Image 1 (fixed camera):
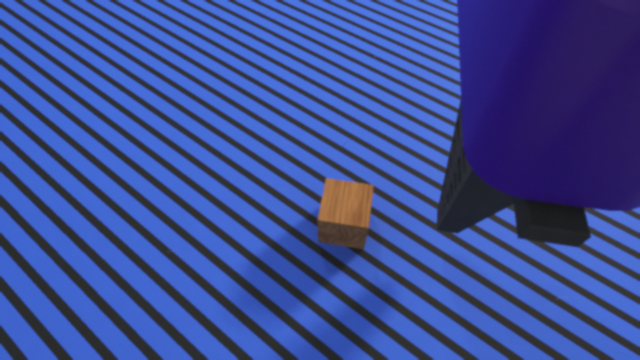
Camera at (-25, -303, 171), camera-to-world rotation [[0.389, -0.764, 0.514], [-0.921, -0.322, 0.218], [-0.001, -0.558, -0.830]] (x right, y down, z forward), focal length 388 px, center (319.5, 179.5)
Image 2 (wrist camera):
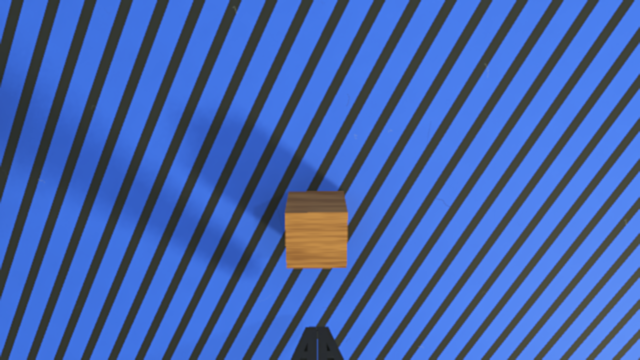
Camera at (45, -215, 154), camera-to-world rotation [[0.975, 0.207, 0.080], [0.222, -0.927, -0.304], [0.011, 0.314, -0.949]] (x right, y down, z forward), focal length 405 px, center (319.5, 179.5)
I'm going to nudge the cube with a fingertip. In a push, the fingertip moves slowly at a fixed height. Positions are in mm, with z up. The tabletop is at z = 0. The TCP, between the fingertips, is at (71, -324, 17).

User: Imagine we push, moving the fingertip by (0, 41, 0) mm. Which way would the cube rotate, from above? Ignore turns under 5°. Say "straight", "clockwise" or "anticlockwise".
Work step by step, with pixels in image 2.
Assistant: The push goes from (317, 335) to (339, 248).
In image 2, it goes mostly up.
The center of mass is at (316, 228). Projected to the push's height, it's at (316, 235).
The push's line passes right of the center of mass.
Pushing up, right of the center of mass, turns it counterclockwise.
Answer: anticlockwise

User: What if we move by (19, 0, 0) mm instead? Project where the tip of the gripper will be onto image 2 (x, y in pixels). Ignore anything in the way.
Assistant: (362, 344)

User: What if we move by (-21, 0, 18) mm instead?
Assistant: (259, 359)
